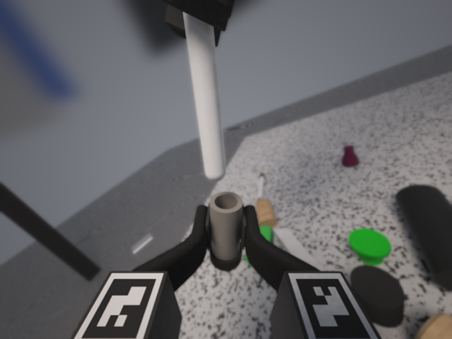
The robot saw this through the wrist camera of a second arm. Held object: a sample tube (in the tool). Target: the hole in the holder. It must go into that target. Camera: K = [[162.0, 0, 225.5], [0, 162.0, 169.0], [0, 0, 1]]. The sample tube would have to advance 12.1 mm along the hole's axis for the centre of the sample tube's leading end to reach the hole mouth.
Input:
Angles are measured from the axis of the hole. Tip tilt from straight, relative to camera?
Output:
8.0° toward the camera.

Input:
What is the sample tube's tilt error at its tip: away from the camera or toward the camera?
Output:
The tip is off by 8.0° toward the camera.

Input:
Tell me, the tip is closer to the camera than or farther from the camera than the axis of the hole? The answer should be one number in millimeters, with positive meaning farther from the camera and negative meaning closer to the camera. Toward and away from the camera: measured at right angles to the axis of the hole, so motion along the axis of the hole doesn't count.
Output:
-1

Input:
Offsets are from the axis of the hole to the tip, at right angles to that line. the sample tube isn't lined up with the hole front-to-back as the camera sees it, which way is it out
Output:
forward, toward the camera

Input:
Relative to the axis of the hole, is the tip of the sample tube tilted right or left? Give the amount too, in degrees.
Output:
right, 4.9 degrees

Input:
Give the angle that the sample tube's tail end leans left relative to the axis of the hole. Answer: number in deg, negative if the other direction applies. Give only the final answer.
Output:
4.9
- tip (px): (216, 180)
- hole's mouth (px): (226, 201)
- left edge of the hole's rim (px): (214, 201)
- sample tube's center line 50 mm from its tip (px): (200, 36)
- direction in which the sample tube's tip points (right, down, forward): [0.09, 0.94, 0.34]
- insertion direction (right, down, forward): [0.00, 0.89, 0.46]
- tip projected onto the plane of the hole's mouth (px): (217, 203)
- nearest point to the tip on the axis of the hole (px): (226, 178)
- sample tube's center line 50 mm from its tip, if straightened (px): (212, 27)
